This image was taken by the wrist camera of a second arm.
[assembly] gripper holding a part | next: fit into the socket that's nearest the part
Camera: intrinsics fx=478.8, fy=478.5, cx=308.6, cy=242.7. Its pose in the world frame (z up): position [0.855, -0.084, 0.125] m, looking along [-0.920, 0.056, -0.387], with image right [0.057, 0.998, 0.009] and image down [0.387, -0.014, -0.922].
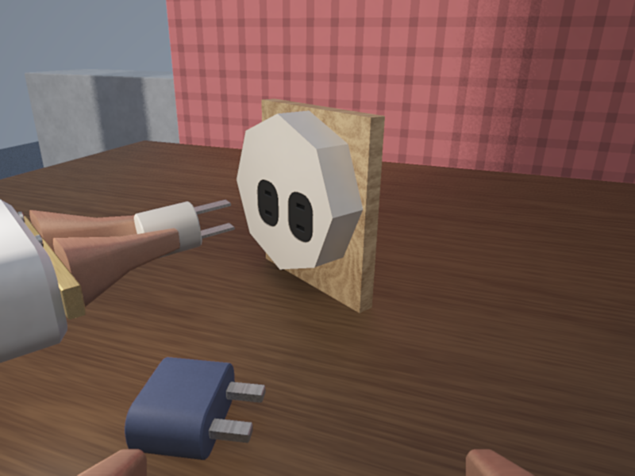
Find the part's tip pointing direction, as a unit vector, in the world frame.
[-0.46, 0.88, 0.09]

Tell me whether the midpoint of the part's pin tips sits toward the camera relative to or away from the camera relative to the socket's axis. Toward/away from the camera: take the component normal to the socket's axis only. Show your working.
Tip at (230, 214), socket at (300, 217)
Gap along the axis ≈ 43.8 mm
Pushed straight in, it lands at (299, 198)
Its miss has a component of 4.3 px toward the camera
Scale that way ≈ 1.05 px/mm
Offset = 4.3 / 1.05 = 4.1 mm
Answer: Toward

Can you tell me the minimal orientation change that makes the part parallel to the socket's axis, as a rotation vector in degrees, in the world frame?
[-4, -3, 8]

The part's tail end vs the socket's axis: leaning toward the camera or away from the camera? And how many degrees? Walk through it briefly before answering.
If it were straight, the part would be seen about 62° from end-on
It's seen about 72° from end-on
Its tail end leans 72 - 62 = 10° away from the camera, so its tip points toward the camera
Answer: Away, 10°

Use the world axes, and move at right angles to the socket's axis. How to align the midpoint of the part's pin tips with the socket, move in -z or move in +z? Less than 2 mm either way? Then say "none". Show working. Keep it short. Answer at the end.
Move down in the image ≈ 10.2 mm, along [0.32, 0.23, -0.92]
Move away from the camera ≈ 4.1 mm, along [-0.75, -0.54, -0.39]
z: 10.2 × -0.92 + 4.1 × -0.39 = -11.0 mm
Answer: -z

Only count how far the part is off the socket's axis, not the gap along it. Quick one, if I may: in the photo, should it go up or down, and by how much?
Down, 10.2 mm

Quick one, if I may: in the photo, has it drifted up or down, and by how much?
Up, 10.2 mm

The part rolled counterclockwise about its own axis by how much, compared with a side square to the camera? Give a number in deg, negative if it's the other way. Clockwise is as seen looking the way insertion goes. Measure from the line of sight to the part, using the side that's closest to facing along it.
-22

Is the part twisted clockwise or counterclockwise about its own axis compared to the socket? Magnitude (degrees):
Counterclockwise, 1°

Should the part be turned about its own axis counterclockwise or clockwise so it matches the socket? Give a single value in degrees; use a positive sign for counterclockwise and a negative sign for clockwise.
-1

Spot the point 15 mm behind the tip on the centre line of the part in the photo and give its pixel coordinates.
(201, 222)

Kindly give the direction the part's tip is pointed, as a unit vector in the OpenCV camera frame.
[0.86, -0.27, 0.44]

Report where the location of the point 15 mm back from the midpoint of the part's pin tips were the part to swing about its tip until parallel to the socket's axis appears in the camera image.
(203, 220)

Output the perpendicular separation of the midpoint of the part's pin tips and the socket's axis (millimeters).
11.0 mm
